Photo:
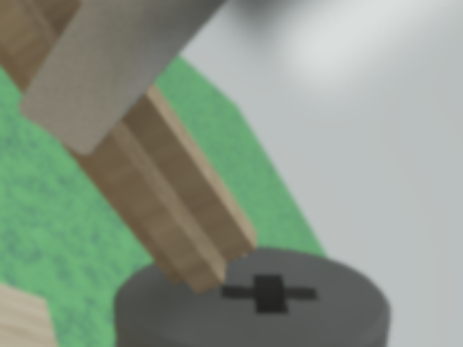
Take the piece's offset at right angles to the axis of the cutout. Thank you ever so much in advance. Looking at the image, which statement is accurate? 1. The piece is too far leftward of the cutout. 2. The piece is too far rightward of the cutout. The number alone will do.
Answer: 1

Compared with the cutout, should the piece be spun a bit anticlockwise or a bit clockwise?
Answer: anticlockwise

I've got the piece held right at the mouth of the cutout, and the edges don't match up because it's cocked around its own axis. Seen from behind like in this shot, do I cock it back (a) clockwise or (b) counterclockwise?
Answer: b

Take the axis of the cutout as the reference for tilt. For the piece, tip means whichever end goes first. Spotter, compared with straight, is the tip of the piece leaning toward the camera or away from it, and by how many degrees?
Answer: Away from the camera, 14°

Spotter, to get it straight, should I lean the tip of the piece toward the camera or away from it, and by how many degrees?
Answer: Toward the camera, 14°

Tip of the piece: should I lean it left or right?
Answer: Left.

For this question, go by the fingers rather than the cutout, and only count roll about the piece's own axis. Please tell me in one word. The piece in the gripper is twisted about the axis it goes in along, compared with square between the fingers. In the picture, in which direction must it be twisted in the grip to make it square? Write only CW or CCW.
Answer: CCW
